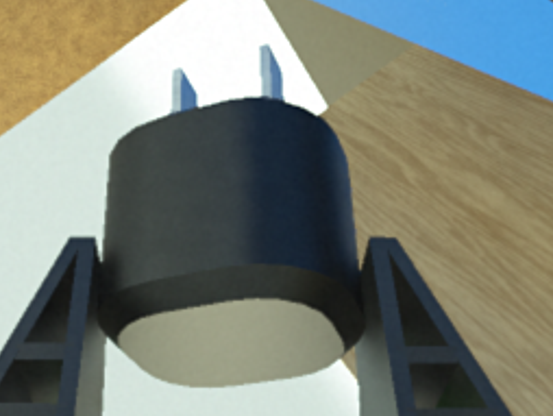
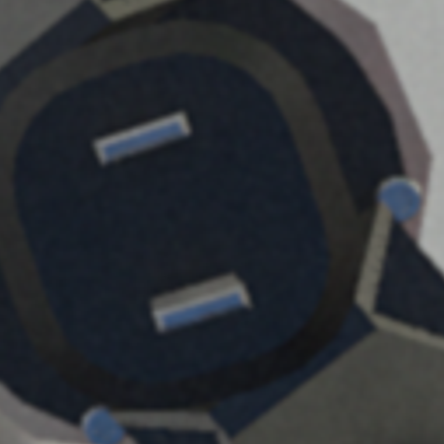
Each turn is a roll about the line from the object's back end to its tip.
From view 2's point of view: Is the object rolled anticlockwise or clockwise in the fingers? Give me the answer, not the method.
clockwise
